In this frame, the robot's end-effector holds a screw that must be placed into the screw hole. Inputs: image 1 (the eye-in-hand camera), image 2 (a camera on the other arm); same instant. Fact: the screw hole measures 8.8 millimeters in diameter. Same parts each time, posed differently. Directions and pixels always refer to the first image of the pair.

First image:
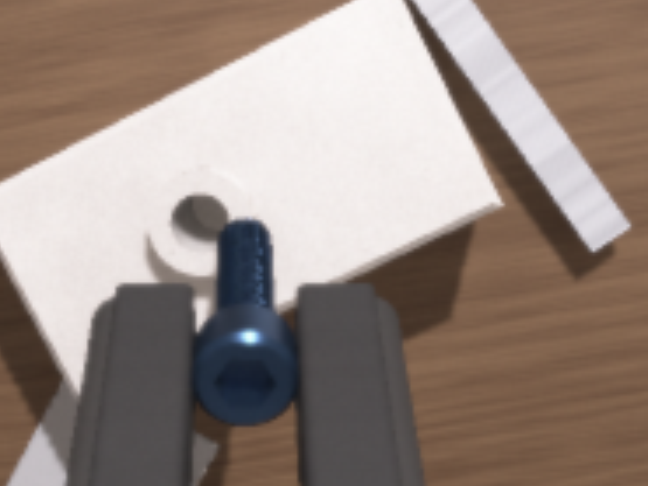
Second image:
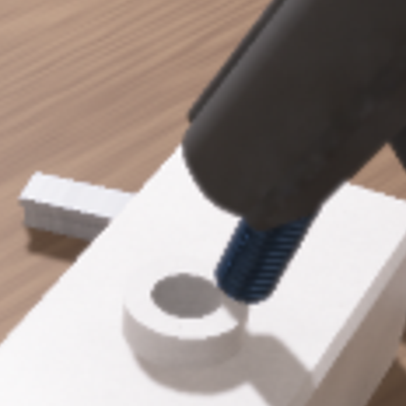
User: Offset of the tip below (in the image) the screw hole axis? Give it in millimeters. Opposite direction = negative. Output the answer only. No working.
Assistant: 2

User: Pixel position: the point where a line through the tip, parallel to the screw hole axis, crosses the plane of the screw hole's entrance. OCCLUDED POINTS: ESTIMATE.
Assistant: (245, 240)

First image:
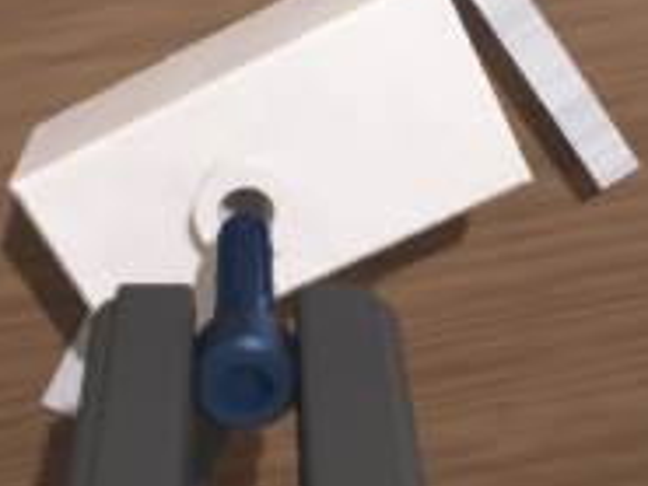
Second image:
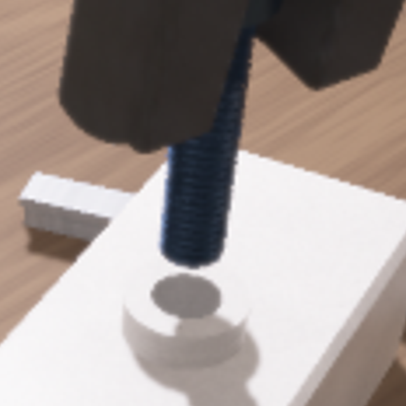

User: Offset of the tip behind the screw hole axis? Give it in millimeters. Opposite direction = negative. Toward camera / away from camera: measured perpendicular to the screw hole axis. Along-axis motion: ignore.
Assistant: 0

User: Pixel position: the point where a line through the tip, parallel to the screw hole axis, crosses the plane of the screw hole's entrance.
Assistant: (244, 214)

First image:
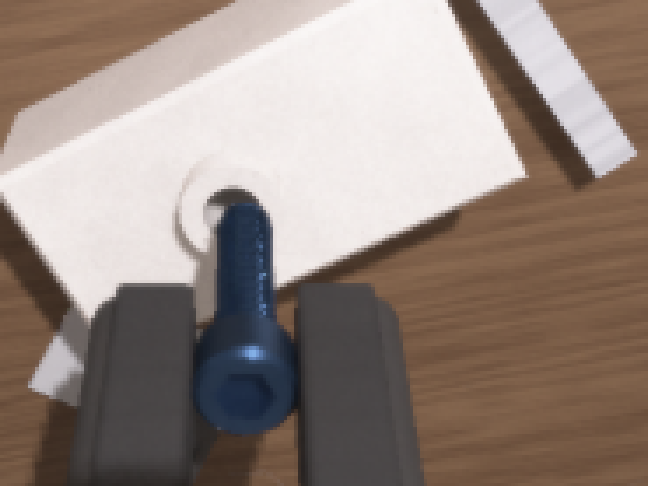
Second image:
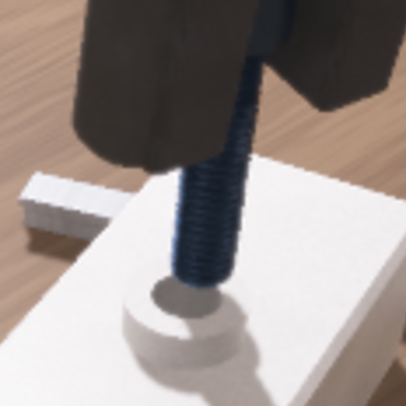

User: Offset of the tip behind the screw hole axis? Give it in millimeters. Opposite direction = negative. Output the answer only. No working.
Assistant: 0

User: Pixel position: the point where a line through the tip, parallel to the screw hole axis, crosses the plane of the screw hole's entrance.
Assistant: (245, 214)

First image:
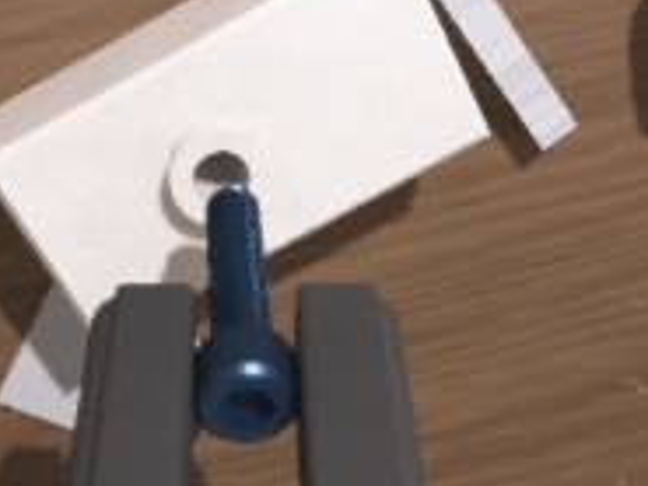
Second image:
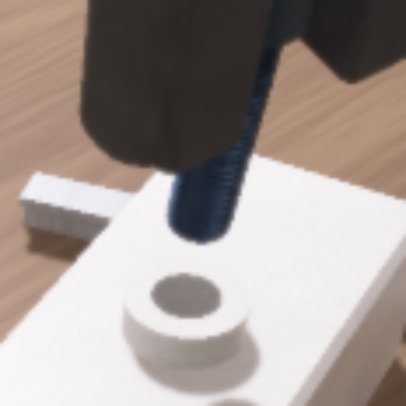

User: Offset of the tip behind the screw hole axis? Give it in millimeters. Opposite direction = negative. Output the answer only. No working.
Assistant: 0

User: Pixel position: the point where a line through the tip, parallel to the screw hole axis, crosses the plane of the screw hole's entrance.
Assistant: (222, 180)

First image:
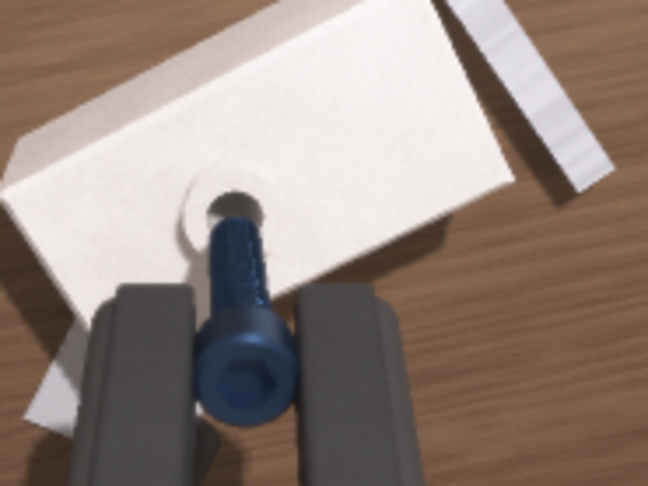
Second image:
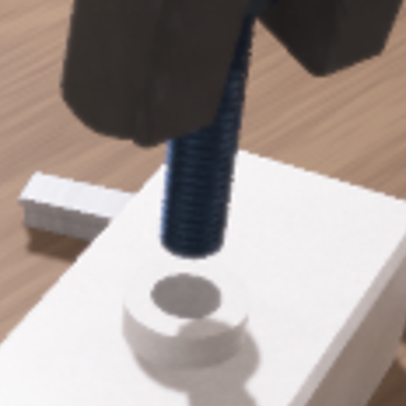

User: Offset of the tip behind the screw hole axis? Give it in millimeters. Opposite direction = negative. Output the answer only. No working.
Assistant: 0

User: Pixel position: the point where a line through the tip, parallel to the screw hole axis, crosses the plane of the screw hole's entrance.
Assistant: (233, 217)

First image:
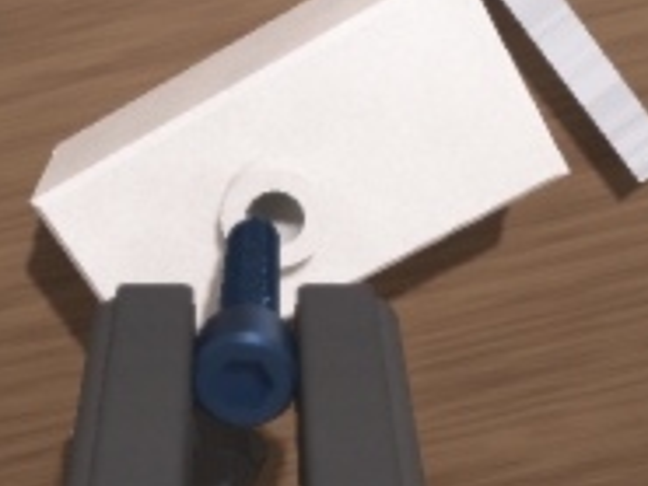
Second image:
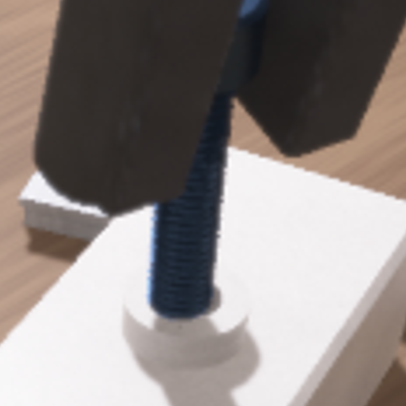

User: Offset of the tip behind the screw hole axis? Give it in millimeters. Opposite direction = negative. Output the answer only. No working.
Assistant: 2

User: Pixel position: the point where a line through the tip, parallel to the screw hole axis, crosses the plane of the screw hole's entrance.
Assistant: (253, 235)
